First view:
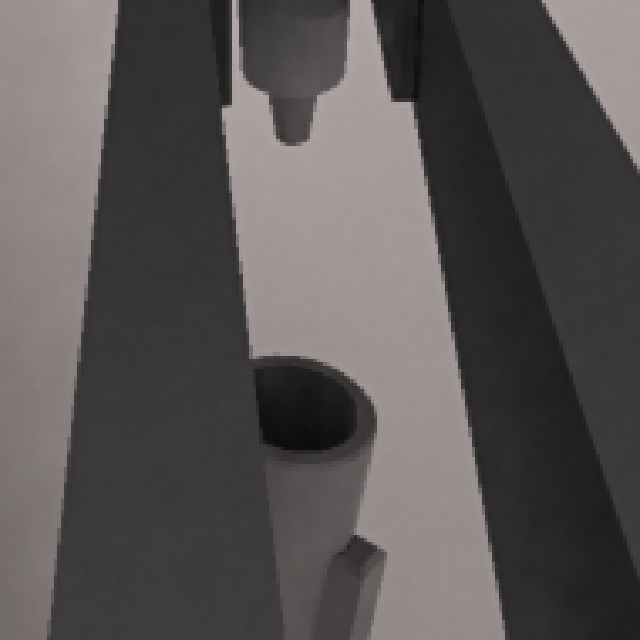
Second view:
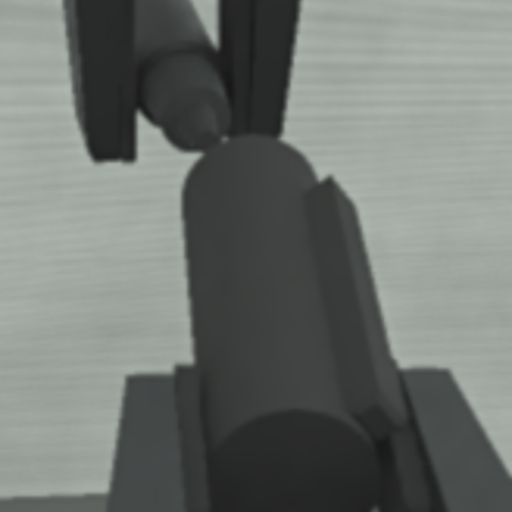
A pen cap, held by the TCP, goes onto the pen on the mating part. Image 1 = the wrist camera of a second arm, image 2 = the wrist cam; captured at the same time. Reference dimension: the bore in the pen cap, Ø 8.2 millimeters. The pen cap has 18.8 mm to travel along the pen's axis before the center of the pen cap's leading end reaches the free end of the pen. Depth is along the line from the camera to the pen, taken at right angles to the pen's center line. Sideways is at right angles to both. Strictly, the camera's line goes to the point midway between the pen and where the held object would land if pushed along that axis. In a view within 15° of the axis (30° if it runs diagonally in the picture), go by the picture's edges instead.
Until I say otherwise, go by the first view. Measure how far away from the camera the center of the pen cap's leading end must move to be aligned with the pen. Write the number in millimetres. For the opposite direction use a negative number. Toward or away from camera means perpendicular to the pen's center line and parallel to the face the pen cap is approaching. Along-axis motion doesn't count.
3
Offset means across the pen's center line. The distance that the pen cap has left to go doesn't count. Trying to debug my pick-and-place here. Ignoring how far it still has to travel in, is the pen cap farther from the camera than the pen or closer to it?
Closer
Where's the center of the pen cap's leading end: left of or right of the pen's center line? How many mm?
0 mm
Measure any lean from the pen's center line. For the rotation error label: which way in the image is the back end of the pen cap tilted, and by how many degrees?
Left, 8°
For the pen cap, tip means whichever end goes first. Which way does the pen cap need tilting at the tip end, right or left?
Left
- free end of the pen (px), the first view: (292, 135)
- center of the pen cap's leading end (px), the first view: (294, 407)
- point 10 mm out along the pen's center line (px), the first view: (291, 265)
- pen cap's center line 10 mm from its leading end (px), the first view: (273, 522)
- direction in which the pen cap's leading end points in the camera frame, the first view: [0.09, -0.86, -0.50]
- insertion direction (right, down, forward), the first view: [-0.04, -0.87, -0.50]
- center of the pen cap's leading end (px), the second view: (250, 198)
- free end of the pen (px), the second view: (206, 142)
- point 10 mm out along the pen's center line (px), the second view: (228, 190)
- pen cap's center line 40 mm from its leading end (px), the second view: (290, 474)
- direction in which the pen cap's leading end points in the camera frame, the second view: [0.02, -0.52, 0.86]
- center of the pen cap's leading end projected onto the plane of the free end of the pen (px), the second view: (206, 106)
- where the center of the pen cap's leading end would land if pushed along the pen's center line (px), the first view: (297, 167)
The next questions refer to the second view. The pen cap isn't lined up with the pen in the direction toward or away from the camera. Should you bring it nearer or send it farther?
Farther
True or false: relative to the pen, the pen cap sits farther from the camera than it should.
False
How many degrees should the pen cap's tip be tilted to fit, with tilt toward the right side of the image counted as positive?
-7°
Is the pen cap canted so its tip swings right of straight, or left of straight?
Right
